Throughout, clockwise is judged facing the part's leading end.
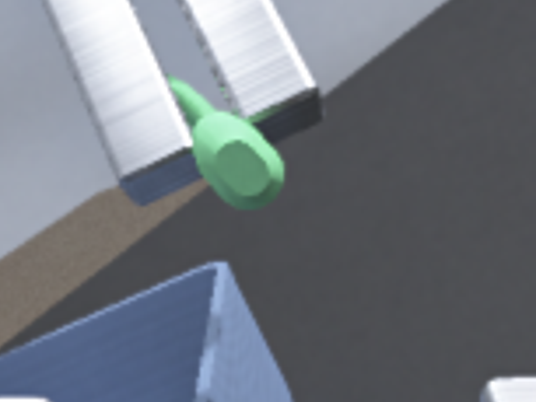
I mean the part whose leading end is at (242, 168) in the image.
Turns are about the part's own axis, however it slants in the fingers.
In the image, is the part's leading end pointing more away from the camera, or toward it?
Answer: Toward
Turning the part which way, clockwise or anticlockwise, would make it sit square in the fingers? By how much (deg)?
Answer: Clockwise, 17 degrees
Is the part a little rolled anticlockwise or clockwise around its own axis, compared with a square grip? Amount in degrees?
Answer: Anticlockwise, 17 degrees
